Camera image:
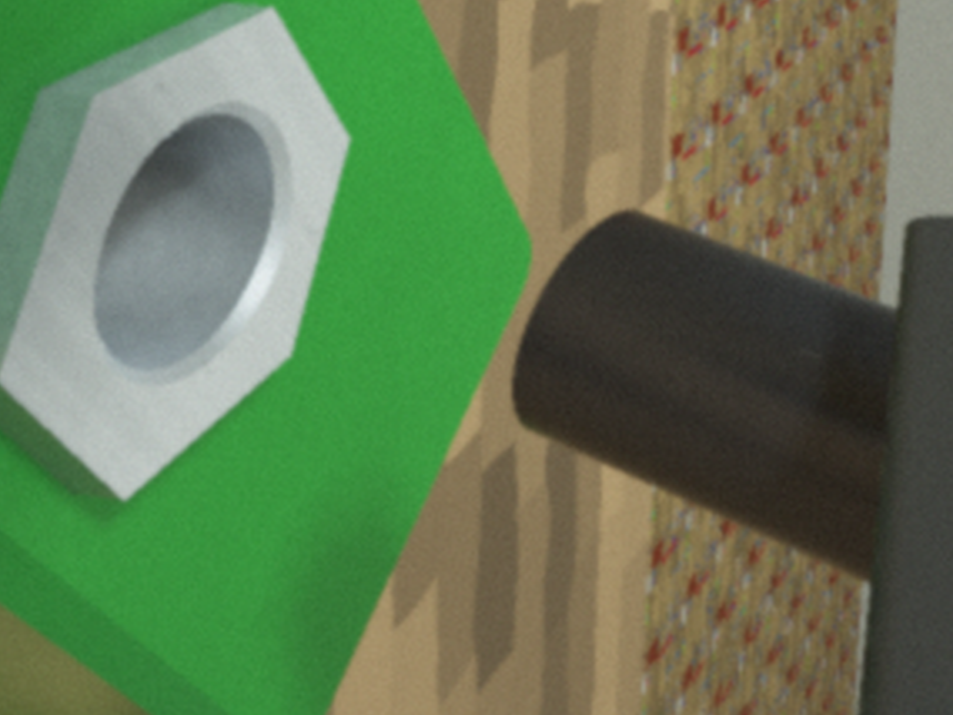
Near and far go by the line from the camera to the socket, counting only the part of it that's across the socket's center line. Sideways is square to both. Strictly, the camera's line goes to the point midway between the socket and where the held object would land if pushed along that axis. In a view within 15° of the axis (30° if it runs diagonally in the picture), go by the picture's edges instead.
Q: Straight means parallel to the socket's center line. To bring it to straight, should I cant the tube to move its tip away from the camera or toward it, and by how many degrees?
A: Tip toward the camera, 8.1°

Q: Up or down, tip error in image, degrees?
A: Up 12.7°

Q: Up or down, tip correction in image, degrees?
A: Down 12.7°

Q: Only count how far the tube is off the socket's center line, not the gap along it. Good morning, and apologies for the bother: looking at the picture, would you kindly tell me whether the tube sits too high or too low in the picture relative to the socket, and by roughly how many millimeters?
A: Too low, by 2 mm

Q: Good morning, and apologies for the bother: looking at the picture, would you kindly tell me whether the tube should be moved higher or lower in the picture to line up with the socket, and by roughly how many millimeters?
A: Higher, by 2 mm
